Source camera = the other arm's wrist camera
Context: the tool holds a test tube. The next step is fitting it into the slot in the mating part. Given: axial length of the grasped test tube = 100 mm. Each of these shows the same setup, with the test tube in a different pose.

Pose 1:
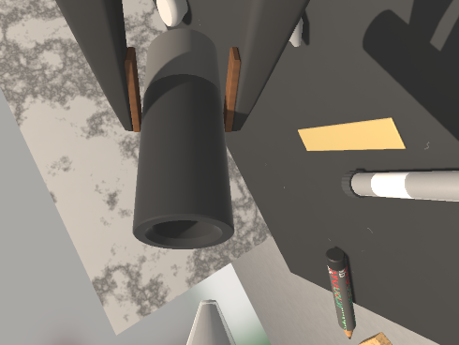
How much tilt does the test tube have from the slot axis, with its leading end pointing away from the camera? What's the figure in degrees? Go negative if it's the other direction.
0
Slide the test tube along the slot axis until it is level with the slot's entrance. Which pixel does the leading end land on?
(205, 234)
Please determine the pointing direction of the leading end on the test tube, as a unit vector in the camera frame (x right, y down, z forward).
[-0.01, -0.80, 0.60]

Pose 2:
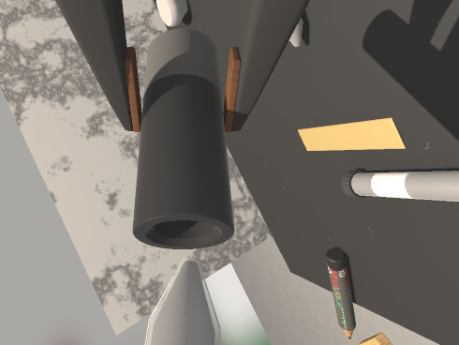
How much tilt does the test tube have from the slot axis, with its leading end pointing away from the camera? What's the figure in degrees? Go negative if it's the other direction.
7
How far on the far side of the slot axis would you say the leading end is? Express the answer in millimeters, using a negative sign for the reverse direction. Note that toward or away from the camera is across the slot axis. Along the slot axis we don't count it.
-6
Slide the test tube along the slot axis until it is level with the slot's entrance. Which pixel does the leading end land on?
(190, 226)
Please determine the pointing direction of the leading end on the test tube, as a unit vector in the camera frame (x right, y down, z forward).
[0.11, -0.71, 0.69]

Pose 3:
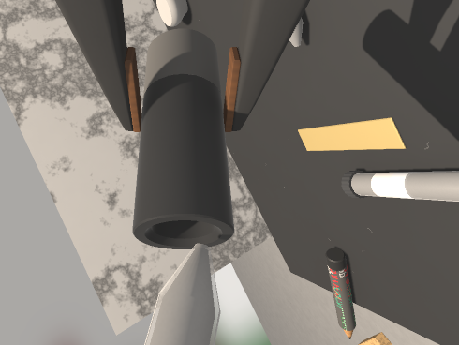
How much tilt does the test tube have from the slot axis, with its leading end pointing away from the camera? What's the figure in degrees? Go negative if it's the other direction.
-1
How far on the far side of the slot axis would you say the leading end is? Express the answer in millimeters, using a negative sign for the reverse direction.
1
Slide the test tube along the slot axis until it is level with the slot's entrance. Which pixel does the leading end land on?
(202, 235)
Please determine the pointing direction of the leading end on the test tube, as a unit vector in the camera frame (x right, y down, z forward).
[0.27, -0.78, 0.56]

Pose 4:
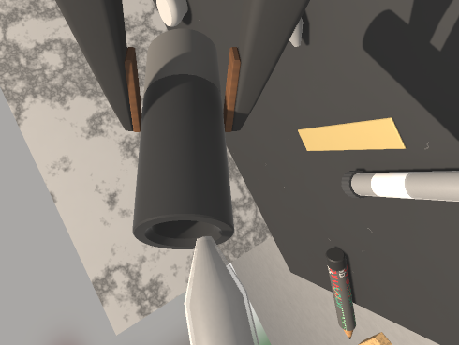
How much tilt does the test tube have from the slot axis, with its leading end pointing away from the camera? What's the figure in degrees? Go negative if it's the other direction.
-9
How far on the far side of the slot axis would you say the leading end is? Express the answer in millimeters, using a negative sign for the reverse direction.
-2
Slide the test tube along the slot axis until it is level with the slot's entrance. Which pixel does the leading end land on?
(203, 231)
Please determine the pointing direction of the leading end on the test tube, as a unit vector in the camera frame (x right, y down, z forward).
[-0.17, -0.87, 0.47]

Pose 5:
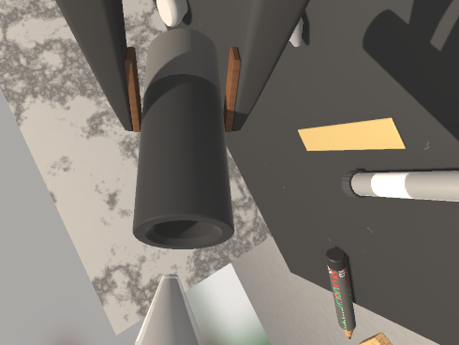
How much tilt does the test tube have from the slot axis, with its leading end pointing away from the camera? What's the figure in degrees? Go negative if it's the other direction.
-1
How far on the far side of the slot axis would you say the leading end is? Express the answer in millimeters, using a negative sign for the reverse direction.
-1
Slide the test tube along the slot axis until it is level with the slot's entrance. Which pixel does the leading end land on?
(171, 233)
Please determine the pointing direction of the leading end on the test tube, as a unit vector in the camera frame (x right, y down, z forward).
[-0.01, -0.81, 0.58]

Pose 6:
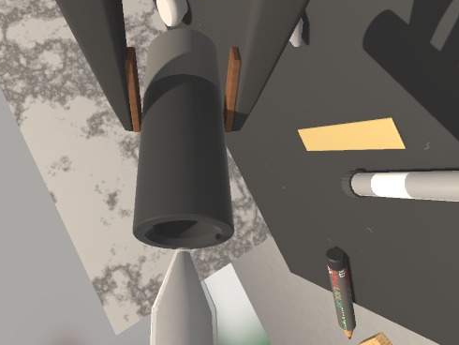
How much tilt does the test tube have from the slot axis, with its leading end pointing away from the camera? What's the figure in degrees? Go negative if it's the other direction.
0
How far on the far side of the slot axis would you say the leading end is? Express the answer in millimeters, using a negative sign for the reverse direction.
0
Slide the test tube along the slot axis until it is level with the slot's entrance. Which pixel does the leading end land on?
(183, 234)
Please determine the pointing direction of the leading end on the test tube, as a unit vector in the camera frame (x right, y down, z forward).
[-0.01, -0.80, 0.60]

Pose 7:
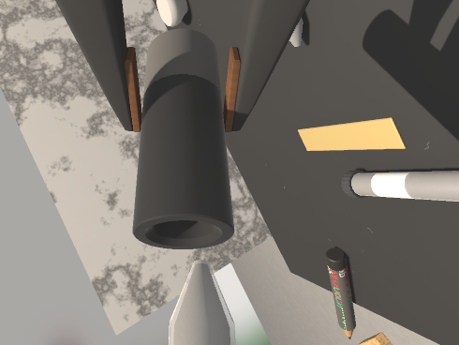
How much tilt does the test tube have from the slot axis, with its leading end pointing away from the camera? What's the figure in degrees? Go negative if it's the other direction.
1
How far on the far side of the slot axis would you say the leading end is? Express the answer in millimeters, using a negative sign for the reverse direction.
2
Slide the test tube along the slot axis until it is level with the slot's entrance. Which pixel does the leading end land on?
(200, 237)
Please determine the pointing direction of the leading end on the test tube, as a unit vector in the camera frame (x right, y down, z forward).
[0.03, -0.79, 0.61]

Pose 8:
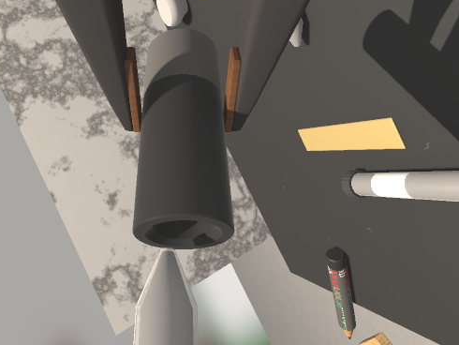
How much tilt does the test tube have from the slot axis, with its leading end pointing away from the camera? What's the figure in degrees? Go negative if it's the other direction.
0
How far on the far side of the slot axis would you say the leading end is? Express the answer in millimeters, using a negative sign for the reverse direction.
5
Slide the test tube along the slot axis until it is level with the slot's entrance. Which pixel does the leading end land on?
(168, 240)
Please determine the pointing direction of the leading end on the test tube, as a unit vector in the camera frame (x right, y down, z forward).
[-0.01, -0.80, 0.60]
